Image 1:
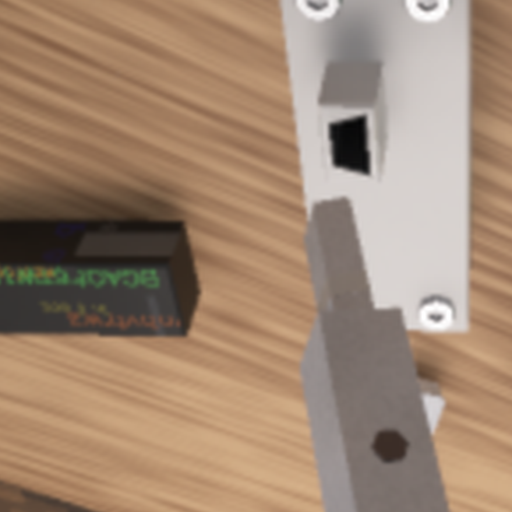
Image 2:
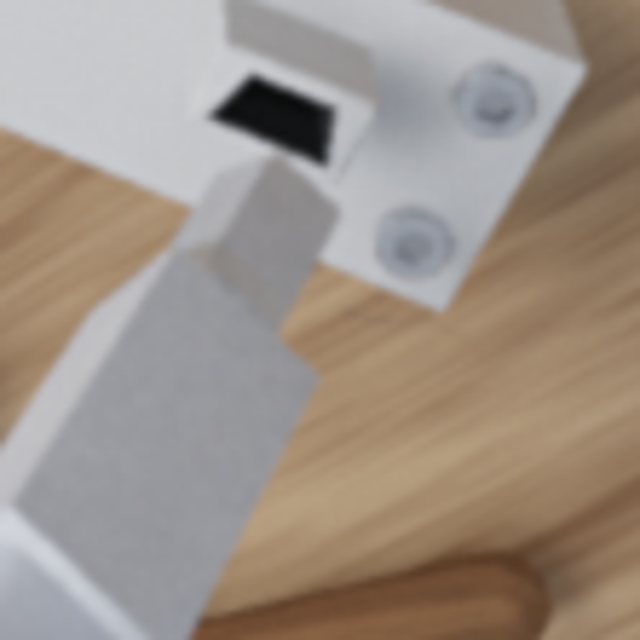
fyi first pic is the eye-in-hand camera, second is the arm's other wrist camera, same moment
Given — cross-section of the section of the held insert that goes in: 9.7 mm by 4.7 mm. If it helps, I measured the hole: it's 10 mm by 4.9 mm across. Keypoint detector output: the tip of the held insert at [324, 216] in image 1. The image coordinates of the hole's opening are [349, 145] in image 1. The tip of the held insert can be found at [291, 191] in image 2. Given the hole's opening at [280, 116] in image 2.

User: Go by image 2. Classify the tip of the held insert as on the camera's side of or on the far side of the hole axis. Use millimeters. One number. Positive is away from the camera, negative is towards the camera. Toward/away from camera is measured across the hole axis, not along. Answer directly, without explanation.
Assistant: -1.6

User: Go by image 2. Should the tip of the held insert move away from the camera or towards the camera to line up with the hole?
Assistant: away

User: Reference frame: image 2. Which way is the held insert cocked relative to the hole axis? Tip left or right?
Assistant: right

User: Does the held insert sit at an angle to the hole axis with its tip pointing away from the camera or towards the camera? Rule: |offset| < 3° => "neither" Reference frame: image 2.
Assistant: towards

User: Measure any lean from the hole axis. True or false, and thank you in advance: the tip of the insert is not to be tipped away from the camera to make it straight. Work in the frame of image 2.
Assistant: False

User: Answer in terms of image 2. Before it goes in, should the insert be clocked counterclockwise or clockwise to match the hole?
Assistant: counterclockwise

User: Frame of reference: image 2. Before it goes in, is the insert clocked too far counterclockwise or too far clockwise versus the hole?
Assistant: clockwise
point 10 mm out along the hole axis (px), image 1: [341, 187]
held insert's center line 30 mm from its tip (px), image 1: [365, 416]
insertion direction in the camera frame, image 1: [0.01, -0.66, 0.75]
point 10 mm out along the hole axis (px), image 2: [284, 174]
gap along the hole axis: 15.8 mm
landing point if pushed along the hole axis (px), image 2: [285, 98]
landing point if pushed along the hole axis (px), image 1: [338, 147]
